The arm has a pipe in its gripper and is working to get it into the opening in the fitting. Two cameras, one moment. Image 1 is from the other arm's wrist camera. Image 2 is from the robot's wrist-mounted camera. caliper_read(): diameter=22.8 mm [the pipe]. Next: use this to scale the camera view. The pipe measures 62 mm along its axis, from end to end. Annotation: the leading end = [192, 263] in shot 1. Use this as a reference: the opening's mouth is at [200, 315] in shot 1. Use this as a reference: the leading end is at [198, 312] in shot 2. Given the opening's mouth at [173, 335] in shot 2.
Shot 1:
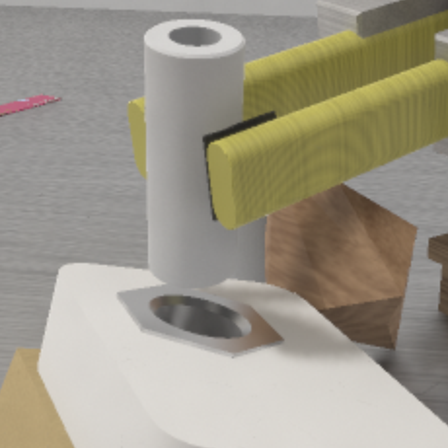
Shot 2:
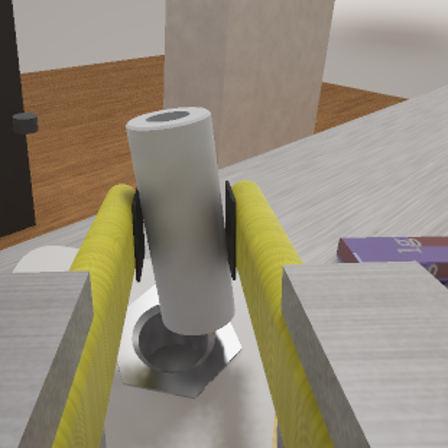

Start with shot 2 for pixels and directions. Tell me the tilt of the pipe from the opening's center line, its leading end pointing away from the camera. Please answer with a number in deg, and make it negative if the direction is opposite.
-21
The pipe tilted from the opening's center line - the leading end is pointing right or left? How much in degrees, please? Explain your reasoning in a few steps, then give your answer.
Leading end at [198, 312]
50 mm back along its center line: [174, 159]
If it were straight, that would be at [197, 189]
The difference has a component of 21.8 px left
At about 3.87 px/mm, that's 21.8 / 3.87 = 5.6 mm
Its rear end leans asin(5.6 / 50) = 6° that way, so its leading end points right
Answer: 6 deg right
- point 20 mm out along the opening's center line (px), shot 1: [219, 243]
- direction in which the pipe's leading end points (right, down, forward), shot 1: [-0.06, 0.83, 0.55]
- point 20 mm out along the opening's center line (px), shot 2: [170, 297]
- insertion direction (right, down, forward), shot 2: [0.03, 0.74, 0.67]
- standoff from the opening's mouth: 11.3 mm
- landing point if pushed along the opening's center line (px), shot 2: [198, 333]
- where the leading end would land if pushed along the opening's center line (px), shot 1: [182, 302]
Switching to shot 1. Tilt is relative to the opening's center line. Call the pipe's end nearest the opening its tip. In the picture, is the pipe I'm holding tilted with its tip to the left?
No
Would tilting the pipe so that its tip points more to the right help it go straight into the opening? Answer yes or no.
no
